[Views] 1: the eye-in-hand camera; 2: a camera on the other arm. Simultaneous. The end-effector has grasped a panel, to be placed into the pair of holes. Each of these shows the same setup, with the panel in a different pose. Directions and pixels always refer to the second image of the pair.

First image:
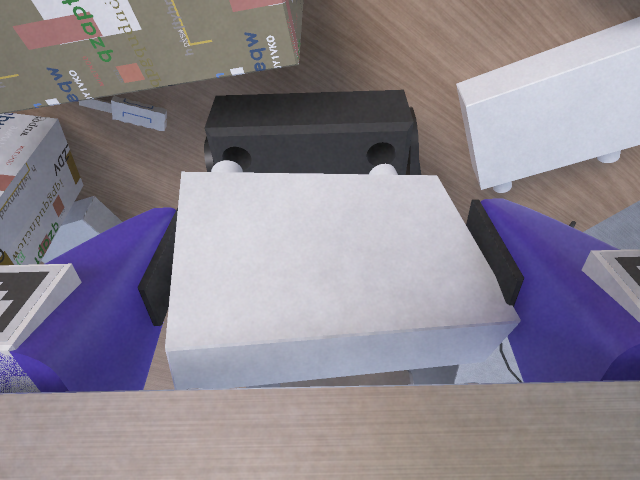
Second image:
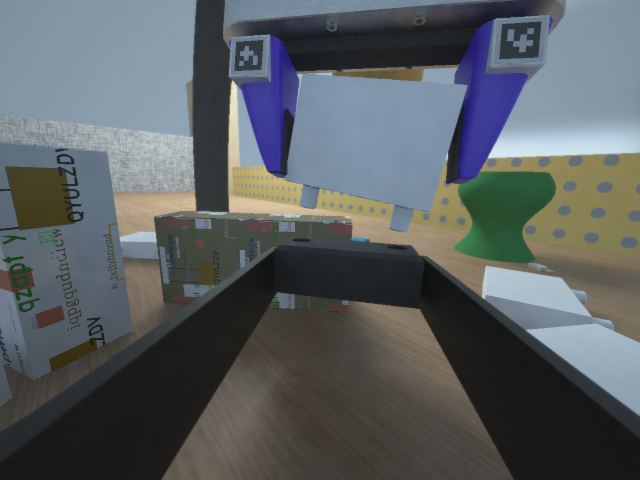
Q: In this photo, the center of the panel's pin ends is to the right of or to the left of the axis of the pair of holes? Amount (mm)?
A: 0.2 mm right
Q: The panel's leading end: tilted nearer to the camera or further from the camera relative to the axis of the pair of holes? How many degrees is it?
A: 1.4° further
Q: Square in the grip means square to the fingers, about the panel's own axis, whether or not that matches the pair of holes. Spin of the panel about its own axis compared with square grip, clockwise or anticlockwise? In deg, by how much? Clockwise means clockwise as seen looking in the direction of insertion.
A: 10.5° clockwise
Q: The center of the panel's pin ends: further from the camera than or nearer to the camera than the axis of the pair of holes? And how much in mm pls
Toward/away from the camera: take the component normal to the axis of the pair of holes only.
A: 2.8 mm further
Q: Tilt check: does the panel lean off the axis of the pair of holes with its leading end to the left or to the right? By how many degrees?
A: 9.3° left
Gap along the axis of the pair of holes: 11.7 mm

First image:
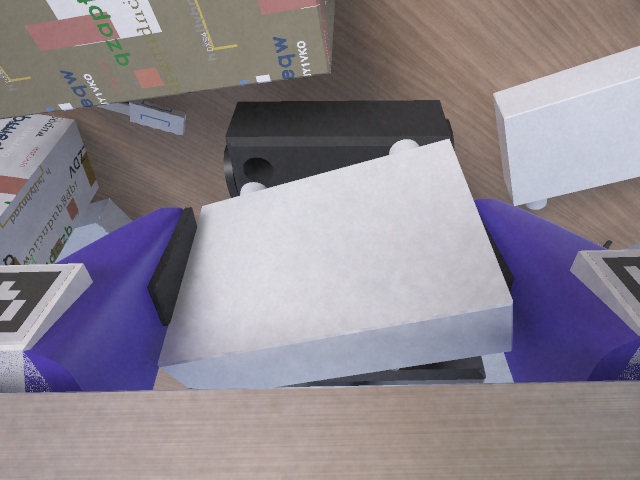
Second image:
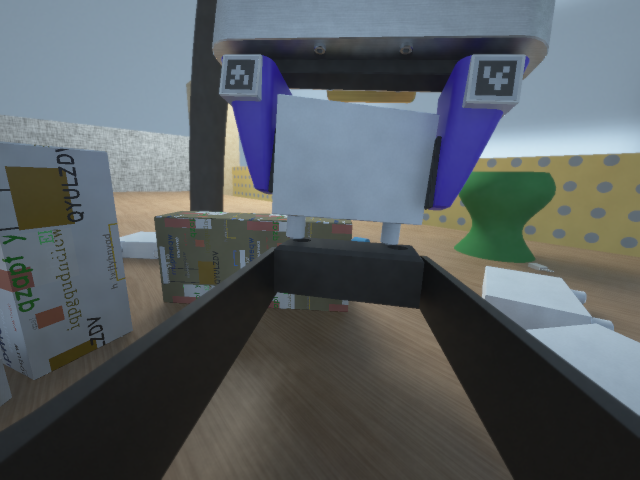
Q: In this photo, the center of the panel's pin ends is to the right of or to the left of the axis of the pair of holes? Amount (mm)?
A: 2.5 mm left
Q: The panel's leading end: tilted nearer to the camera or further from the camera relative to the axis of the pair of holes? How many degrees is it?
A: 0.3° further
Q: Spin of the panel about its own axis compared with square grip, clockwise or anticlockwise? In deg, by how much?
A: 16.9° anticlockwise
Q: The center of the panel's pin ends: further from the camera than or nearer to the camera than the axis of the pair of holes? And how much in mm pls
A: 0.5 mm further
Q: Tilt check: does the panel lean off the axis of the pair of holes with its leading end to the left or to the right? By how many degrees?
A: 2.7° left
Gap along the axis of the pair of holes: 1.3 mm

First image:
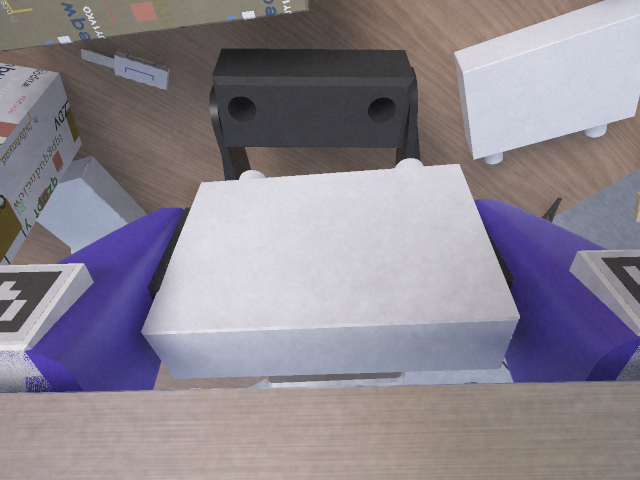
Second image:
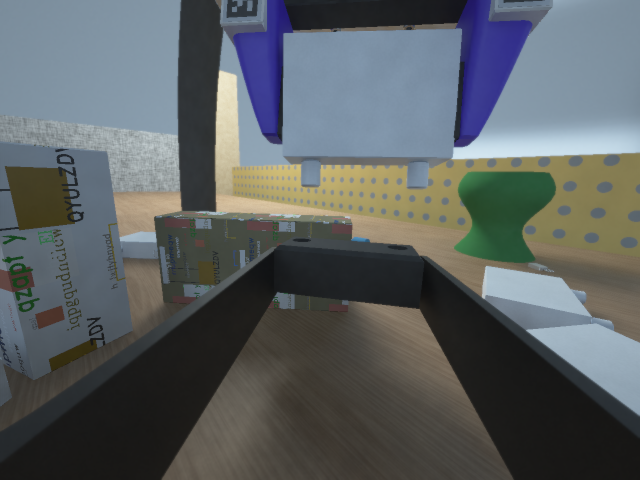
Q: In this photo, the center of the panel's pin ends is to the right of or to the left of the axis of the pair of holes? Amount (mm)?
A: 4.9 mm right
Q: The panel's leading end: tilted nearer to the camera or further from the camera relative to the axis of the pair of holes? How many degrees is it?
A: 4.8° nearer
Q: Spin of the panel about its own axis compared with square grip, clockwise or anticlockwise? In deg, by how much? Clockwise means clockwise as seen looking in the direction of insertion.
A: 4.2° anticlockwise
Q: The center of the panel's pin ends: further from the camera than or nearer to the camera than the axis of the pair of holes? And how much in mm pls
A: 5.9 mm nearer
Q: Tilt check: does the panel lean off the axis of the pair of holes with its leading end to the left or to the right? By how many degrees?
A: 1.5° right
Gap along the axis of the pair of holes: 26.0 mm

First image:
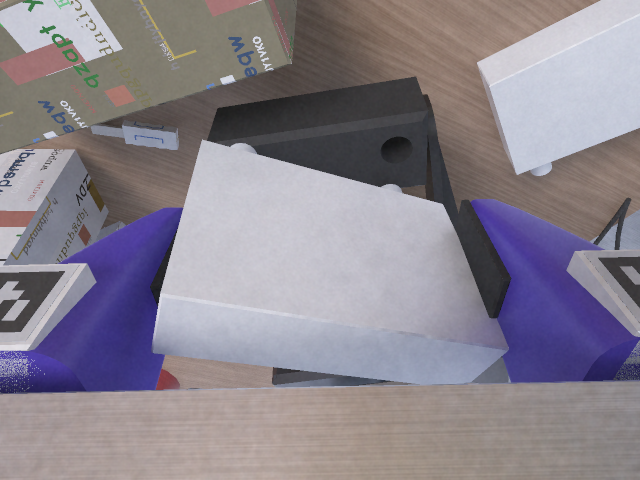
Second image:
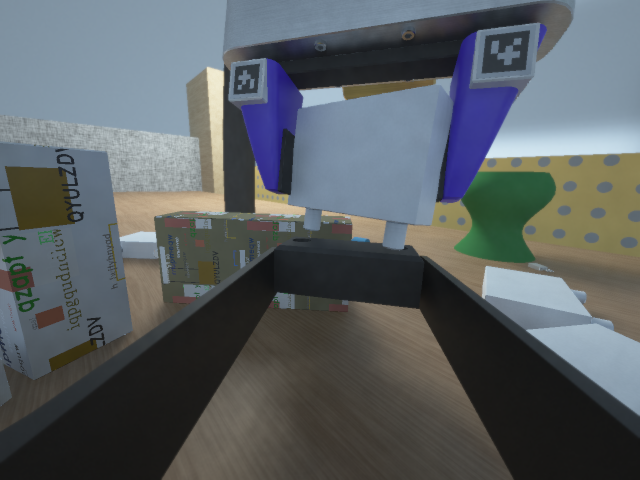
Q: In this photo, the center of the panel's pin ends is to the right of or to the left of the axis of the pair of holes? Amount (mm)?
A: 0.5 mm left
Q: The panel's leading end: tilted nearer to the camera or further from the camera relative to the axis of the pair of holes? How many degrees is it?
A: 2.7° nearer
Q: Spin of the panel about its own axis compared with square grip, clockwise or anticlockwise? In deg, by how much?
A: 22.0° clockwise
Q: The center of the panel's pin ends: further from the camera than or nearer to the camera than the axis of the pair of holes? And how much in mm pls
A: 2.7 mm nearer
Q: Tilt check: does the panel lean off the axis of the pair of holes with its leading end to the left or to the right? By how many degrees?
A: 4.7° left
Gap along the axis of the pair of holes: 3.3 mm

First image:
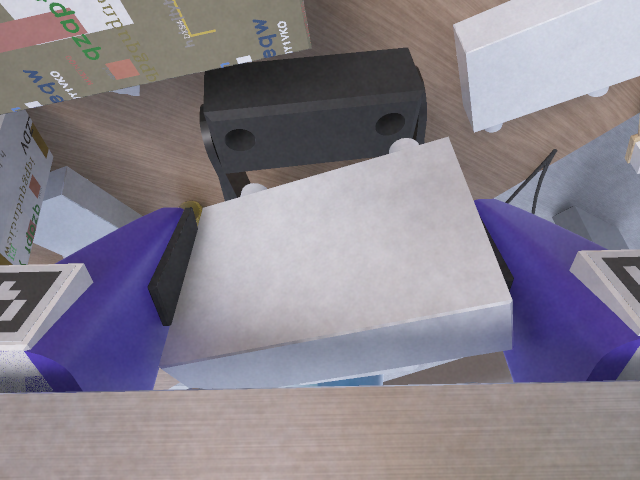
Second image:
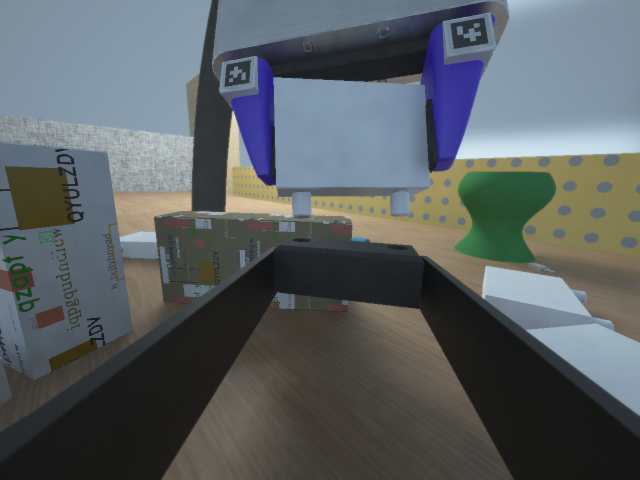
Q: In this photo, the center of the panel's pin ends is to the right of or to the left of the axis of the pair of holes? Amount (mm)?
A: 1.1 mm right
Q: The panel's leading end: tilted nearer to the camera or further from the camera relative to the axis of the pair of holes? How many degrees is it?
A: 13.0° nearer
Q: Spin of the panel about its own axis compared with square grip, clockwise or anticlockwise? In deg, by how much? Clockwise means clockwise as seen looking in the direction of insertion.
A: 18.0° anticlockwise
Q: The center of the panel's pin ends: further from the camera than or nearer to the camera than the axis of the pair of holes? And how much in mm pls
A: 3.0 mm nearer
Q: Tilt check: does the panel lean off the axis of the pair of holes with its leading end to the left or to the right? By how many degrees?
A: 5.7° right
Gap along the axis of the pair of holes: 13.2 mm

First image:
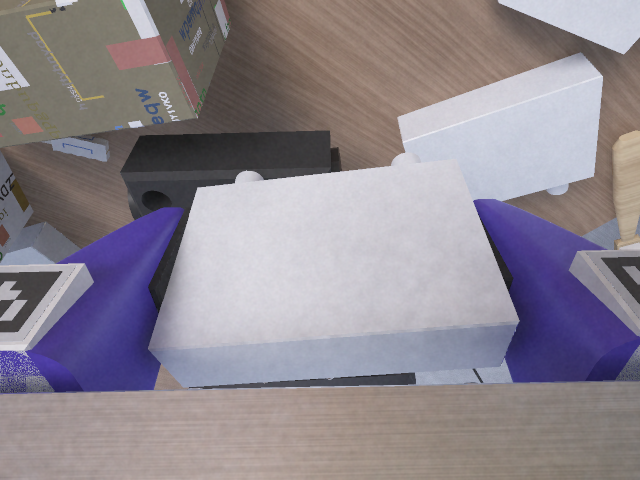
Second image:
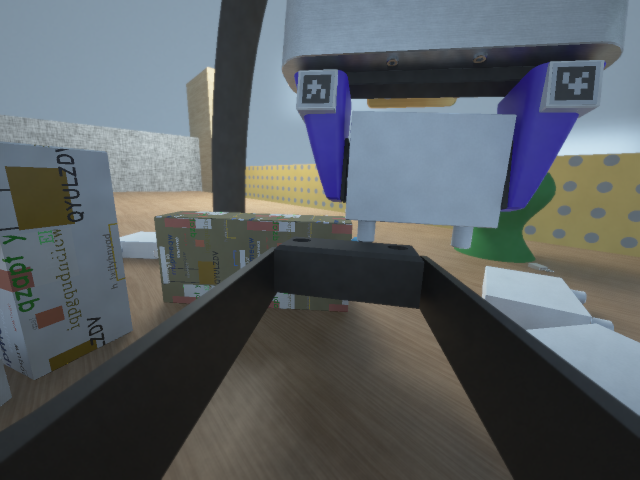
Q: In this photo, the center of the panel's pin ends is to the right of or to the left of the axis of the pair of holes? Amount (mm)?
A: 29.8 mm right
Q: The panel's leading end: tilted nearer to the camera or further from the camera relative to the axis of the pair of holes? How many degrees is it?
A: 0.0°
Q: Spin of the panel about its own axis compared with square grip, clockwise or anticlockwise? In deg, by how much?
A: 6.0° anticlockwise
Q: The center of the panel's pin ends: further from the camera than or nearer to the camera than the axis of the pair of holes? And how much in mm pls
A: 11.2 mm further
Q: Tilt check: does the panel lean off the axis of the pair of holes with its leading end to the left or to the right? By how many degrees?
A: 0.4° left
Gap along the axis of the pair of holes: 0.3 mm
